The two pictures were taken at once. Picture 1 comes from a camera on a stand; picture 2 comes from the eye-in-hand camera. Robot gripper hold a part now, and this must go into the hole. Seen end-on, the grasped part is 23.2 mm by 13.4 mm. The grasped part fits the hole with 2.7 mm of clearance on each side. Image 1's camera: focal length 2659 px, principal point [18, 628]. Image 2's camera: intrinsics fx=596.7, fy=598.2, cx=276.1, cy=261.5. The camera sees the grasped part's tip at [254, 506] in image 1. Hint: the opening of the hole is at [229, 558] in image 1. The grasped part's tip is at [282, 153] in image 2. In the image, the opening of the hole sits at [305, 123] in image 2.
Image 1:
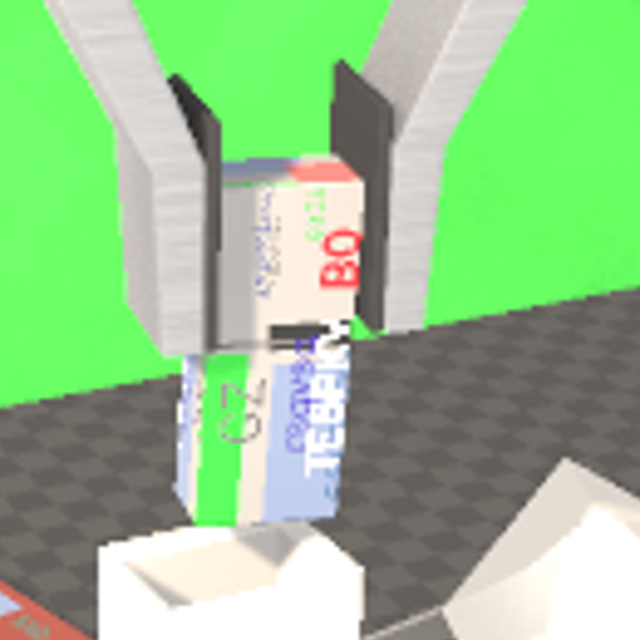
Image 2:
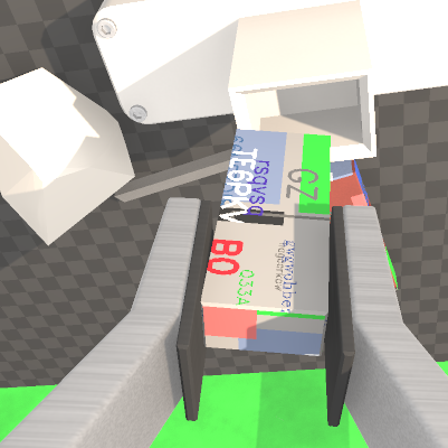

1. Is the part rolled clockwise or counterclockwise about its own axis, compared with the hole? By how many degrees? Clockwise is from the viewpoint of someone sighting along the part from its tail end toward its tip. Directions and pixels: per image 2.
Clockwise, 11°
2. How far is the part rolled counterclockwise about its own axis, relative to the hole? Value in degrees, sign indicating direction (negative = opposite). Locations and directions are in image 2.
-11
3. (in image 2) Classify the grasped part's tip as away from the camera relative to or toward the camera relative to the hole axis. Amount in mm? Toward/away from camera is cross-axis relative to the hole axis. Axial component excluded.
Away, 4.8 mm
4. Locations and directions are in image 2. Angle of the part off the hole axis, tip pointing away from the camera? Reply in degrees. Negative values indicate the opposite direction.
0
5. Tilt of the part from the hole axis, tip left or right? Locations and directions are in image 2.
Right
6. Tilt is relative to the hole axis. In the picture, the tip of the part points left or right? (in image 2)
right
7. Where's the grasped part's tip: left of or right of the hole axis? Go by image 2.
Left
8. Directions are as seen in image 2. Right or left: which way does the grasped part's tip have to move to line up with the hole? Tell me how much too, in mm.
Right, 5.9 mm
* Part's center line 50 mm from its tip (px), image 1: [276, 215]
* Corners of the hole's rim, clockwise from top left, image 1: [125, 551], [279, 517], [335, 564], [176, 601]
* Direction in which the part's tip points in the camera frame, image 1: [-0.03, 0.88, 0.48]
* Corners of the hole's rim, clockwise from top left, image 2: [243, 98], [359, 83], [363, 147], [257, 160]
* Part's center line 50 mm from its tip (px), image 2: [266, 302]
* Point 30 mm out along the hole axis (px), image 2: [307, 198]
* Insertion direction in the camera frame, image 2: [0.02, -0.71, 0.70]
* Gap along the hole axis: 6.2 mm
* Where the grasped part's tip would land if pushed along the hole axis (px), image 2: [282, 139]
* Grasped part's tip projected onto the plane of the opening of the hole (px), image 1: [253, 540]
